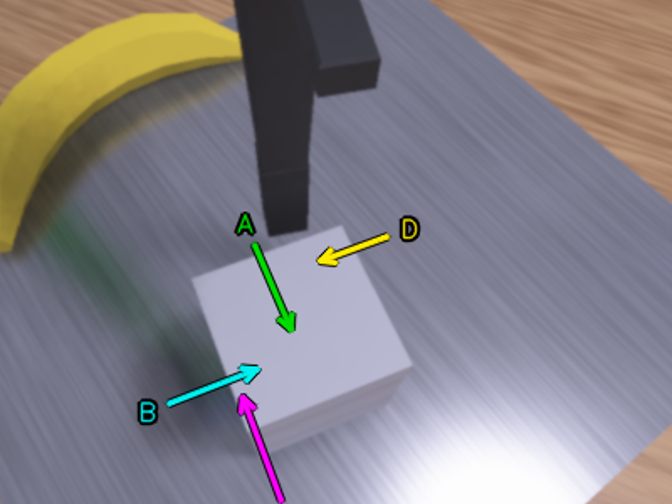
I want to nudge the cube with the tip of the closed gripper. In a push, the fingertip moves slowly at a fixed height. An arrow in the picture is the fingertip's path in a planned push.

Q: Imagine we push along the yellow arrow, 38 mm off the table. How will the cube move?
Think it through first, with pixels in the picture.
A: The push goes from (387, 236) to (320, 260).
In the picture, it goes mostly left.
The center of mass is at (298, 348). Projected to the push's height, it's at (298, 339).
The push's line passes above the center of mass.
Pushing left, above the center of mass, turns it counterclockwise.
Answer: It slides, and turns counterclockwise by about 15° (seen from above).
